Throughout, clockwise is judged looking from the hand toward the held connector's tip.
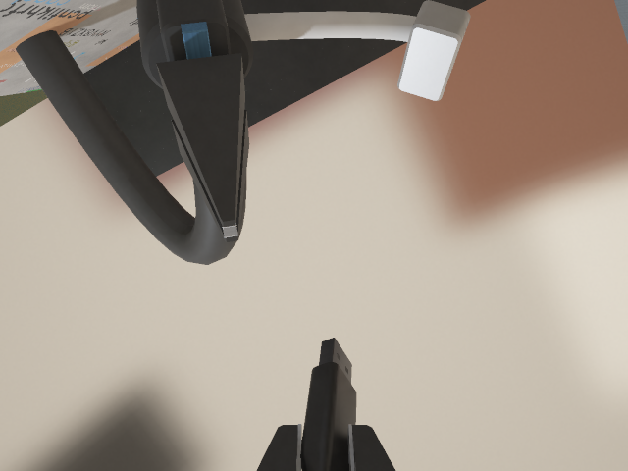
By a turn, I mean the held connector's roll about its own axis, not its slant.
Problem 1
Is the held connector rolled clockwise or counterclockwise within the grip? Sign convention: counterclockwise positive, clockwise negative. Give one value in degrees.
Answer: 29
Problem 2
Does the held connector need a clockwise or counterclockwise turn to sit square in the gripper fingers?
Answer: Clockwise
